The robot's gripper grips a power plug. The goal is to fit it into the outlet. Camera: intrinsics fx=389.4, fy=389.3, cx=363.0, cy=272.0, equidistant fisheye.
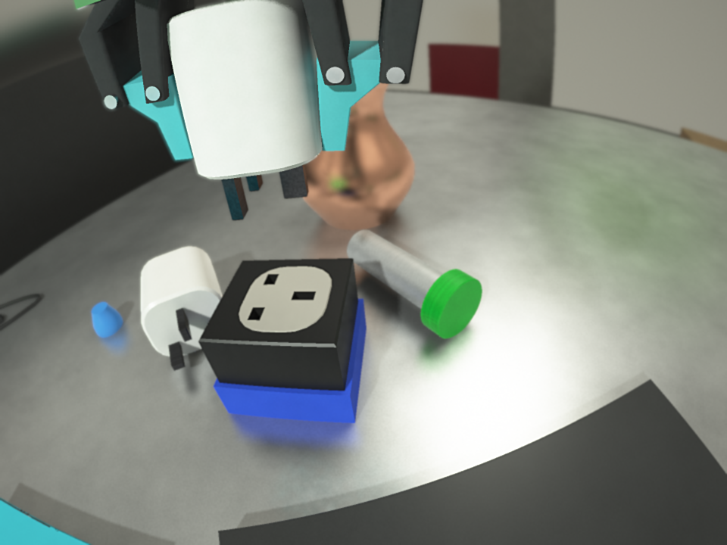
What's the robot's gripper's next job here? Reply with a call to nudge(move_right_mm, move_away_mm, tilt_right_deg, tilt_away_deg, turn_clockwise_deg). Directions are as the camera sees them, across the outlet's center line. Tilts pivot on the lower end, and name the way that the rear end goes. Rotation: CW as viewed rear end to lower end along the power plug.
nudge(-4.5, 2.3, 0, 0, 5)
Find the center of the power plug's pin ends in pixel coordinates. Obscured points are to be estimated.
x=275, y=198
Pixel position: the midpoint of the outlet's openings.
x=285, y=295
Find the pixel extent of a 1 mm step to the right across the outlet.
2.5
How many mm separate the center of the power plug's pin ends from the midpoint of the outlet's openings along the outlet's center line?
43.2 mm
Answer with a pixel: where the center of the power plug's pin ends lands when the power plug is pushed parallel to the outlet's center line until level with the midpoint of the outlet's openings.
x=297, y=296
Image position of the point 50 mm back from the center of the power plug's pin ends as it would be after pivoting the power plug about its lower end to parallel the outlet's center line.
x=248, y=51
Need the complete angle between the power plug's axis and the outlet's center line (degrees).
0°
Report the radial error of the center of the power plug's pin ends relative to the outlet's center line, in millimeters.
5.0 mm
